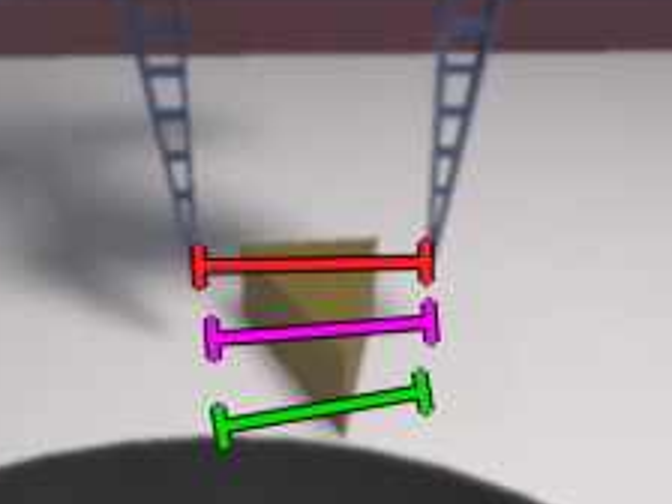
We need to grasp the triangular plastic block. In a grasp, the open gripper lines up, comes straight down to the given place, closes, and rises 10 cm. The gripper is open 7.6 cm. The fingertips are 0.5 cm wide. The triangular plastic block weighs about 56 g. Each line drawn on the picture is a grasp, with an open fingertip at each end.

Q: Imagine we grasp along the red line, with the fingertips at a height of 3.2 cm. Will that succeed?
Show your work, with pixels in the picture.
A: Open fingertips: (199, 266) and (425, 262)
Way in: clear.
Between the pads: nothing. They close 0.2 cm short of it.
Answer: No.
